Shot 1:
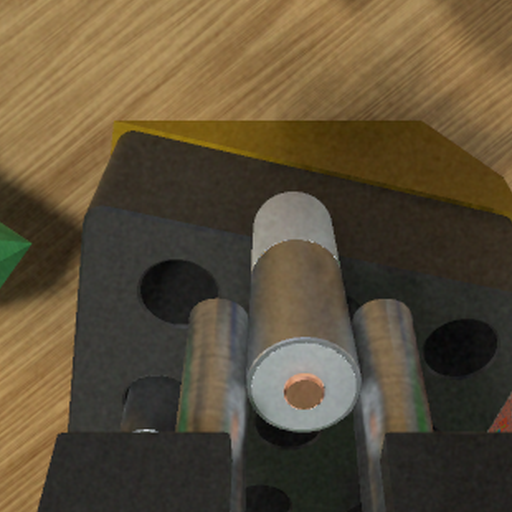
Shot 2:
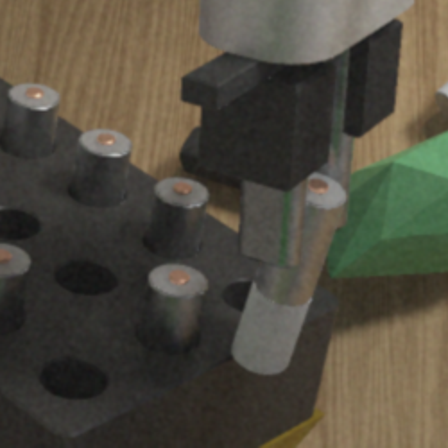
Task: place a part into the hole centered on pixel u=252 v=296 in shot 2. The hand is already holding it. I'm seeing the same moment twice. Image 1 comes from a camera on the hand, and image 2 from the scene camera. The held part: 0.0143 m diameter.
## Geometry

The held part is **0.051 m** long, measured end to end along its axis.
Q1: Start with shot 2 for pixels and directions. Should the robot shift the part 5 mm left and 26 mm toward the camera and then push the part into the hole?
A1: Not yet. That move goes the wrong way. Swing the part's back end 5° left and 3° away from the camera, pivoting on its tip. Move the part 5 mm left and 26 mm away from the camera. Then guide it straight in.
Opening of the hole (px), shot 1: (179, 295)
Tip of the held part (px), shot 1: (292, 228)
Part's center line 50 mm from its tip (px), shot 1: (303, 388)
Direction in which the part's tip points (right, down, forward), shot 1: [-0.01, -0.55, 0.83]
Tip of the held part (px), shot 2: (259, 355)
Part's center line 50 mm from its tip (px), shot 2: (317, 188)
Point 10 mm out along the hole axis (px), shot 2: (259, 263)
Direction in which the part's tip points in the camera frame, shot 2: [-0.32, 0.86, 0.39]
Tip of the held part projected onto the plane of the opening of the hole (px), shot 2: (259, 358)
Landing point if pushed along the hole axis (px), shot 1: (292, 226)
